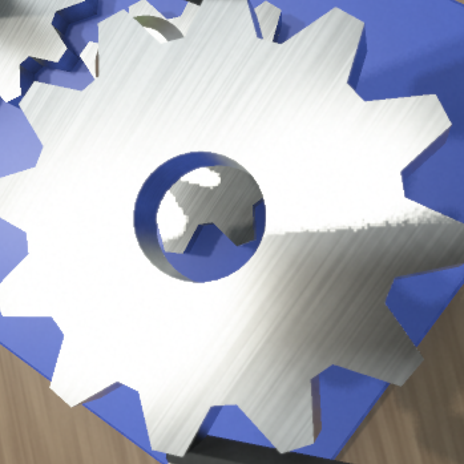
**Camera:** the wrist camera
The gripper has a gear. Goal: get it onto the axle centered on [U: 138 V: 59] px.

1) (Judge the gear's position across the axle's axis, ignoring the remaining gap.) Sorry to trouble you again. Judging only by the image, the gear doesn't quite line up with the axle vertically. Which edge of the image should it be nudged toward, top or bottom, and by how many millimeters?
Top, 21 mm

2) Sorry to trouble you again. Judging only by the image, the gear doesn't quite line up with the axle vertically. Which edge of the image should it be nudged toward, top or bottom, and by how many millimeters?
Top, 21 mm

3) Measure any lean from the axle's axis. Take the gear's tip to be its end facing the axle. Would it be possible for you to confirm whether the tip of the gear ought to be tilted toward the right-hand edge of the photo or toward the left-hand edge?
It ought to be tilted toward the left-hand edge.

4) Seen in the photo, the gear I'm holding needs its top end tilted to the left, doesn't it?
No

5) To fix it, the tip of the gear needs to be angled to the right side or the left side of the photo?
It needs to be angled to the left side.

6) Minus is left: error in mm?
9 mm

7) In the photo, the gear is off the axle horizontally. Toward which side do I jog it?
The left side

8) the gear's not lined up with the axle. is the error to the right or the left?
to the right

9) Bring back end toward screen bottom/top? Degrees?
Toward screen bottom, 4°

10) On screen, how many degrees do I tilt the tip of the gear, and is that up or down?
4°, up

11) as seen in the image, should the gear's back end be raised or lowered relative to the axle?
it should be lowered.
